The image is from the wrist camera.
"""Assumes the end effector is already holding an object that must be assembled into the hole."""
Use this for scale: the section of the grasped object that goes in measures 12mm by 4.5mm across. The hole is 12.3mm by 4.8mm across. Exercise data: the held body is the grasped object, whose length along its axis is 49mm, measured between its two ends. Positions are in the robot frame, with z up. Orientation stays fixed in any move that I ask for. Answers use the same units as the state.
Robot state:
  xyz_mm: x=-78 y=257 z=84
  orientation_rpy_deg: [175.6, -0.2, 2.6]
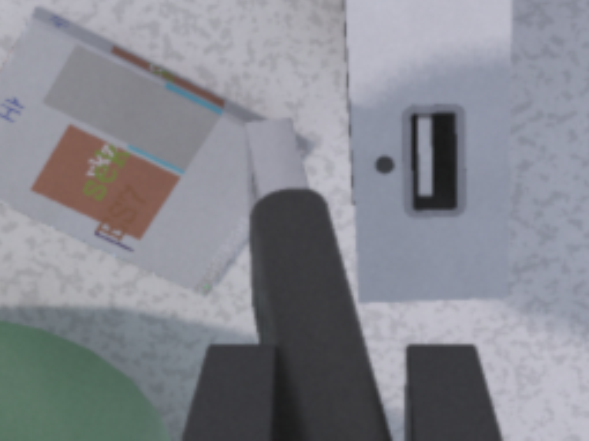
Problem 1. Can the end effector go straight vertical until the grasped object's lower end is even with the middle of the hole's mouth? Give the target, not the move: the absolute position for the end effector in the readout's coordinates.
x=-78 y=257 z=77
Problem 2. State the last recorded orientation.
[175.6, -0.2, 2.6]
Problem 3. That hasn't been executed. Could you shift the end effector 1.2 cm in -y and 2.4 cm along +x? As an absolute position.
x=-54 y=245 z=84
